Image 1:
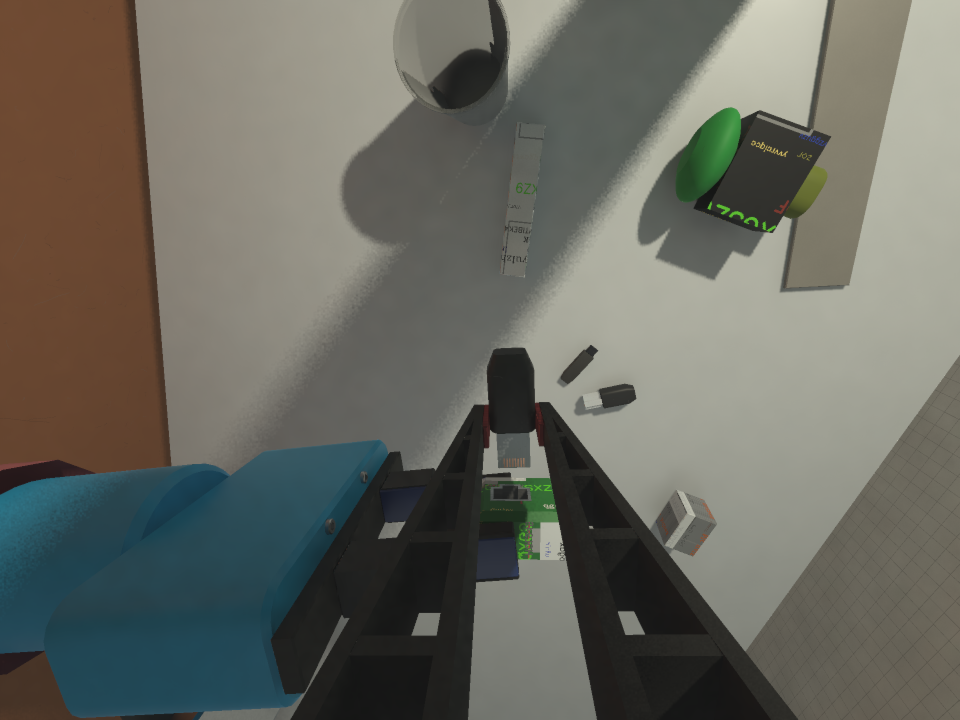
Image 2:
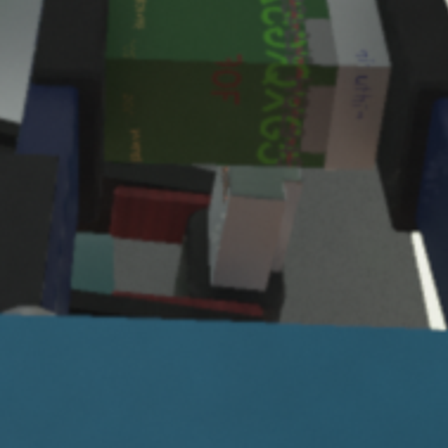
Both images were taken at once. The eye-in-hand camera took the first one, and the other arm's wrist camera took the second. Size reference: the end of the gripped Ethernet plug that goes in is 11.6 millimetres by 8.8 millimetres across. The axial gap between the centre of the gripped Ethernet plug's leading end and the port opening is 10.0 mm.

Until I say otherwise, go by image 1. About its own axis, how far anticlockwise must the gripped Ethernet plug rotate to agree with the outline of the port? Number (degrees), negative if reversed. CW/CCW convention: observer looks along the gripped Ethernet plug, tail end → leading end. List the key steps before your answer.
Across its leading end, its midline runs from (498, 463) to (529, 462)
Matched to the port, that would run from (498, 463) to (529, 462)
So it's rolled about 0°
=> 0

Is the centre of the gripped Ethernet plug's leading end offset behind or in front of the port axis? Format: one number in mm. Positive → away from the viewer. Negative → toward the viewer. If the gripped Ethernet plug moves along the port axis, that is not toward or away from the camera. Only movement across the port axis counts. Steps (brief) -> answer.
Image 1: leading end at (514, 463), port at (510, 493)
Image 2: leading end at (255, 162), port at (226, 105)
Let g be the gap along the axis, d the offset away from image 1's camera, and s the offset to the right in image 1
s ≈ 1.3 mm
In image 1 it looks 10.7 mm out along the axis: 0.87 g + 0.49 d = 10.7
In image 2 it looks 3.9 mm across the axis (right is positive): 0.99 d - 0.12 s = 3.9
Solving: g = 10.0 mm, d = 4.1 mm
=> 4.1

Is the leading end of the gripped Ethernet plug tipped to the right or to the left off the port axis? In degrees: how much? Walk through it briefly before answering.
Leading end at (514, 463)
30 mm back along its center line: (510, 386)
If it were straight, that would be at (514, 384)
The difference has a component of 3.5 px to the left
At about 2.87 px/mm, that's 3.5 / 2.87 = 1.2 mm
Its tail end leans asin(1.2 / 30) = 2° that way, so its leading end points to the right
=> 2° right

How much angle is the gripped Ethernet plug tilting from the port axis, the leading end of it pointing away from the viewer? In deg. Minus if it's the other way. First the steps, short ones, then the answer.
Leading end at (514, 463)
30 mm back along its center line: (510, 386)
If it were straight, that would be at (514, 384)
The difference has a component of 2.2 px toward the viewer
At about 0.74 px/mm, that's 2.2 / 0.74 = 3.0 mm
Its tail end leans asin(3.0 / 30) = 6° that way, so its leading end points away from the viewer
=> 6

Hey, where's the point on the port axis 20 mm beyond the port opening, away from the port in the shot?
(510, 442)

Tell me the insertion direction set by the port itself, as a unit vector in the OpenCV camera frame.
[0.01, 0.98, 0.20]

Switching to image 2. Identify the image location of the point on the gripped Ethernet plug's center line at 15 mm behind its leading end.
(235, 253)

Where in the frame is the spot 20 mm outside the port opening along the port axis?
(216, 229)

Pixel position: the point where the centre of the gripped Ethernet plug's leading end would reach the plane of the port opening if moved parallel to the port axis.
(261, 99)

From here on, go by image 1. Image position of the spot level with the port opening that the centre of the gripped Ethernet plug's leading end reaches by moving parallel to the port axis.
(513, 488)

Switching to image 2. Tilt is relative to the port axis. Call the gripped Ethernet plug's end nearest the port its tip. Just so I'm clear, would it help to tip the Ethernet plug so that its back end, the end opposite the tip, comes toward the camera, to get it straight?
No

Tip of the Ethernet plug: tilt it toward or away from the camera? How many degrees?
Toward, 3°

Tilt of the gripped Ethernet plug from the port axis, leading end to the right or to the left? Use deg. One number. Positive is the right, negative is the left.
5

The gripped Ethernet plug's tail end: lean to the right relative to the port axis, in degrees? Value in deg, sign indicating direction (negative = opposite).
-5
